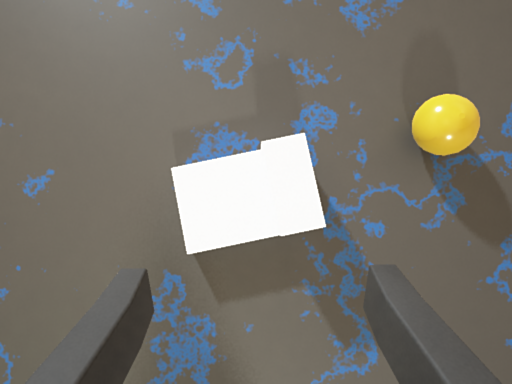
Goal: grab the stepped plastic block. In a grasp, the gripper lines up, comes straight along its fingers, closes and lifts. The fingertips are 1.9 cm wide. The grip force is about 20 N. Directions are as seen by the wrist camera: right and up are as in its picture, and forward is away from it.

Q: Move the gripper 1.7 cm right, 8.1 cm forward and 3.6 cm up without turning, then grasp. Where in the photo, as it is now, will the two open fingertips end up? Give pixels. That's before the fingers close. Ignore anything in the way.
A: (223, 188) and (351, 186)

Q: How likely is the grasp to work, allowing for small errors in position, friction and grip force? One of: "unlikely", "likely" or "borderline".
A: borderline

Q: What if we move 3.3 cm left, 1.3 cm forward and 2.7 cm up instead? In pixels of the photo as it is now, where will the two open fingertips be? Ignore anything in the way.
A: (76, 210) and (269, 207)

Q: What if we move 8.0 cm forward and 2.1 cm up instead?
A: (193, 214) and (321, 212)

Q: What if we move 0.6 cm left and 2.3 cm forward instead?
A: (152, 275) and (333, 272)

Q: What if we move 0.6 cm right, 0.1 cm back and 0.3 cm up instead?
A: (167, 283) and (383, 280)

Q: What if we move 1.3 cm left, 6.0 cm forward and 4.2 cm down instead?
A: (161, 339) and (304, 337)

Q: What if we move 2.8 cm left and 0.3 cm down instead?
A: (70, 300) and (285, 297)

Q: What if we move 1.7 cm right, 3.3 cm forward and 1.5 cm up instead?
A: (212, 236) and (380, 233)

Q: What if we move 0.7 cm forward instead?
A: (156, 285) and (360, 282)
